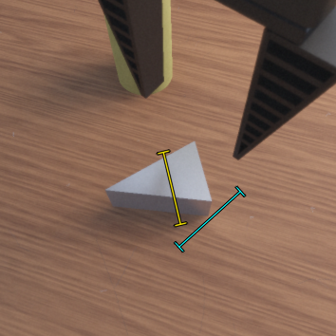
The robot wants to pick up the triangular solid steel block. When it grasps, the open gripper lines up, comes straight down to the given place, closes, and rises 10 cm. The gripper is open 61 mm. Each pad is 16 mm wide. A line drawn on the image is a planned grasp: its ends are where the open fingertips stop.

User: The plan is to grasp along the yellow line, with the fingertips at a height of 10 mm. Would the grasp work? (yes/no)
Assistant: yes
